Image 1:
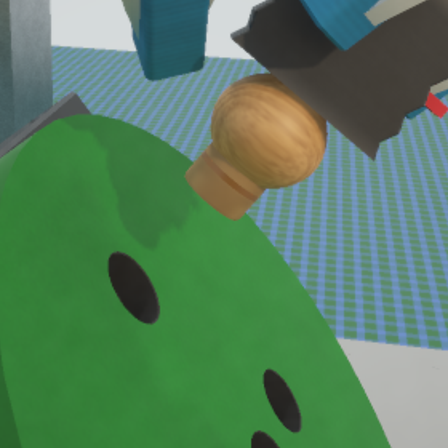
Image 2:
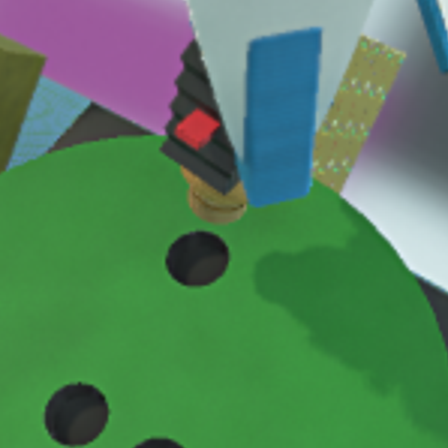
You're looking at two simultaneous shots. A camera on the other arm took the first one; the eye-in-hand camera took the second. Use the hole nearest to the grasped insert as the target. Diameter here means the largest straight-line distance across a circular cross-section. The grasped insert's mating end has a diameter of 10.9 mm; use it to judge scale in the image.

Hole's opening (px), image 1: [134, 287]
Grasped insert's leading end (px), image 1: [211, 197]
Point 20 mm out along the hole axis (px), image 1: [237, 225]
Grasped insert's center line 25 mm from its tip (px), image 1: [321, 70]
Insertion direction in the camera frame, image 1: [-0.79, 0.49, 0.38]
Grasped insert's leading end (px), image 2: [216, 201]
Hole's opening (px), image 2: [197, 258]
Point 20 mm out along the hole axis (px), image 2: [181, 205]
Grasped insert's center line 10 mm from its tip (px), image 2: [227, 166]
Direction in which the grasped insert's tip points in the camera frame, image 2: [-0.24, 0.46, 0.86]
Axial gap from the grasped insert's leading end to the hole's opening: 17.9 mm
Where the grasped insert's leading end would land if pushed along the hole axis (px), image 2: [227, 248]
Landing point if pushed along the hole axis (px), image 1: [121, 252]
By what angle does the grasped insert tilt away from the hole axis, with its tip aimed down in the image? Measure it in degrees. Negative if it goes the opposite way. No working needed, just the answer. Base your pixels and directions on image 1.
17.1
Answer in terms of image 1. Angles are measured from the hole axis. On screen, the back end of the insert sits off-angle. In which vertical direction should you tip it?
Down
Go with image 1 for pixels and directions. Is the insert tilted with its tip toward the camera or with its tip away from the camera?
It's tilted 7.5° with its tip toward the camera.
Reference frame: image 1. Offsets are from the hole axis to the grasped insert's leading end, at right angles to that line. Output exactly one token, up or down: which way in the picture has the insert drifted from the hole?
up
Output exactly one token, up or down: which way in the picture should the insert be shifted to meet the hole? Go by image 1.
down
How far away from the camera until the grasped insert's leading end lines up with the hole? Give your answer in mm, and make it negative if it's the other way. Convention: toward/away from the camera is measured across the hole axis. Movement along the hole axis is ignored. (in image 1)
-2.5
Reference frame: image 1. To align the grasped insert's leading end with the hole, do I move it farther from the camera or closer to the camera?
Closer
